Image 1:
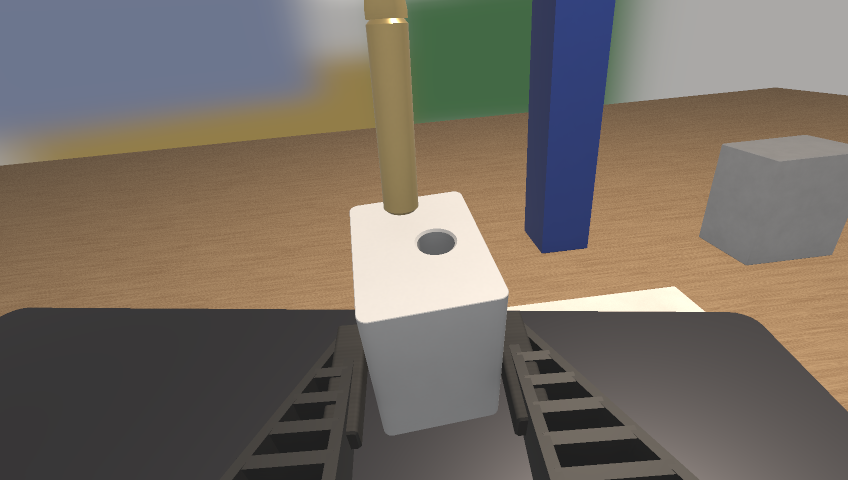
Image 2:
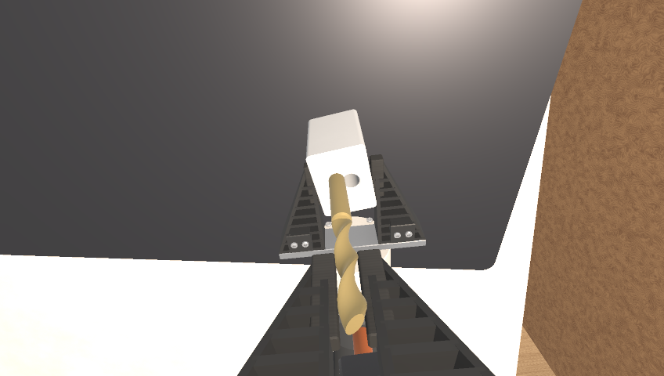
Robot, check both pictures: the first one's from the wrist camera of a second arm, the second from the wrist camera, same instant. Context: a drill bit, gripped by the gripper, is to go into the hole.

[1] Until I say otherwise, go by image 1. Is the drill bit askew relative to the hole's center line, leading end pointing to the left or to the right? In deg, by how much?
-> 2° left
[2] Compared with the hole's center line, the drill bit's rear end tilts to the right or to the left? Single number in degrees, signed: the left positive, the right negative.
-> -2
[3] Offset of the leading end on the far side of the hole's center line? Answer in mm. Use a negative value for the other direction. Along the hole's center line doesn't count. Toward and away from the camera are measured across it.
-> 6.3
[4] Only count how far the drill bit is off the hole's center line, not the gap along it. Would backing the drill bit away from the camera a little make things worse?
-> Yes
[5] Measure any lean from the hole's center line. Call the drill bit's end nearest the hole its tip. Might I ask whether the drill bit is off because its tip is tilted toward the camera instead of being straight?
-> Yes
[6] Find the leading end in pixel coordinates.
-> [401, 209]
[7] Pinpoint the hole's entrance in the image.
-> [435, 241]
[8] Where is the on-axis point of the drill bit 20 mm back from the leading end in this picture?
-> [394, 127]
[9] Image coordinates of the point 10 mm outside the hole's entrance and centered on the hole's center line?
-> [433, 206]
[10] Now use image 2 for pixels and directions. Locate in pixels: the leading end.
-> [336, 179]
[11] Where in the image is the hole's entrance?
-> [351, 181]
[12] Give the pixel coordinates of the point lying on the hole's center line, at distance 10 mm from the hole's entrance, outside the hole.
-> [352, 192]
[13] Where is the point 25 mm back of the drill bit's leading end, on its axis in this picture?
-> [339, 203]
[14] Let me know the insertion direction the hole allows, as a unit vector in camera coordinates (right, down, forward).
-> [-0.03, -0.60, 0.80]
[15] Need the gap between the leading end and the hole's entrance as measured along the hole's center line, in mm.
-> 5.9
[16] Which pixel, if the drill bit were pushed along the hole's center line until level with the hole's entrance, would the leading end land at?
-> [336, 173]
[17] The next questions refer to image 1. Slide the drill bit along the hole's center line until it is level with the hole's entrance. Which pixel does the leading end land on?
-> [403, 228]
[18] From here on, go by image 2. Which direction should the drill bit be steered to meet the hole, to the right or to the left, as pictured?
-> It should be steered to the right.
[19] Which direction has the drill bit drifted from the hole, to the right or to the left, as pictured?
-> It has drifted to the left.
